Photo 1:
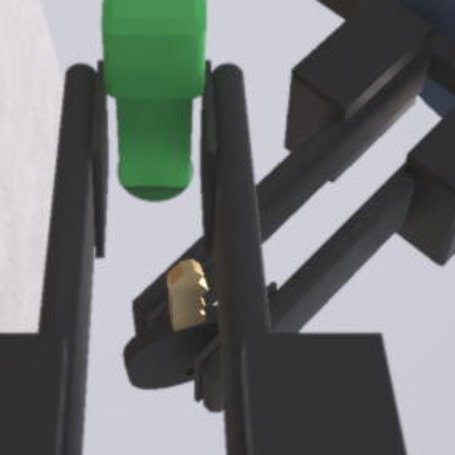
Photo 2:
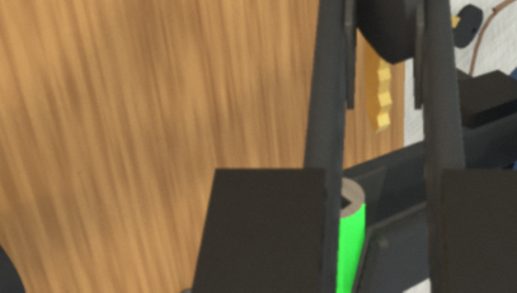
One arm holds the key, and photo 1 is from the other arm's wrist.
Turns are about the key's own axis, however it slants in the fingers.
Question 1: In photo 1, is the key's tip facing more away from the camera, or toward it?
Toward
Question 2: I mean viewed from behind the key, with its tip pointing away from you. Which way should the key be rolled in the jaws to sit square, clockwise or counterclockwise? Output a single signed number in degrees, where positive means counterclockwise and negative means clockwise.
-29
